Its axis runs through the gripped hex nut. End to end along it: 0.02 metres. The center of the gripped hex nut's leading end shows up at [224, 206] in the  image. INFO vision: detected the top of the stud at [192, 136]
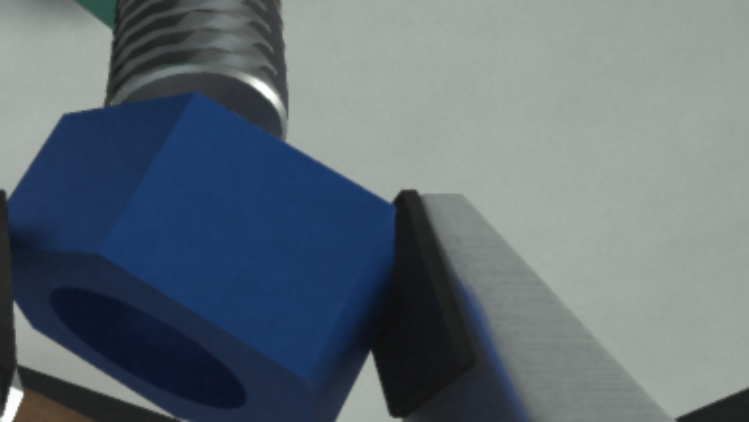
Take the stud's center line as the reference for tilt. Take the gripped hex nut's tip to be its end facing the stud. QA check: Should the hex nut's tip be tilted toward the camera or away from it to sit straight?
The tip should be tilted 13° away from the camera.

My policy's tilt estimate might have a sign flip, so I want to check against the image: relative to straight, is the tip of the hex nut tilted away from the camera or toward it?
The tip is tilted toward the camera.

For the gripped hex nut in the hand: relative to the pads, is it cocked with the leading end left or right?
Right

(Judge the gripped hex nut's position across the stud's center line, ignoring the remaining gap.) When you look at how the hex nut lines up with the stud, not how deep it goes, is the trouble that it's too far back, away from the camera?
No

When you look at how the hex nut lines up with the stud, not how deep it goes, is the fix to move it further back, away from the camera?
Yes

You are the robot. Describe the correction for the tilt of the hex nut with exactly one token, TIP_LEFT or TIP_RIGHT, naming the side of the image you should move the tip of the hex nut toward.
TIP_LEFT

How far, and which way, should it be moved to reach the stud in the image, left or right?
3.9 mm left

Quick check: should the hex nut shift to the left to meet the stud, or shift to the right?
It should shift to the left.
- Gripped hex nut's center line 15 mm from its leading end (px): [165, 310]
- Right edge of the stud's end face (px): [282, 134]
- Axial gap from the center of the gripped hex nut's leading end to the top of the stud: 13.4 mm
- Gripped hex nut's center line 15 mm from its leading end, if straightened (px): [225, 308]
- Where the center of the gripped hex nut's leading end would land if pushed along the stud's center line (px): [224, 129]
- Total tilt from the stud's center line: 29°
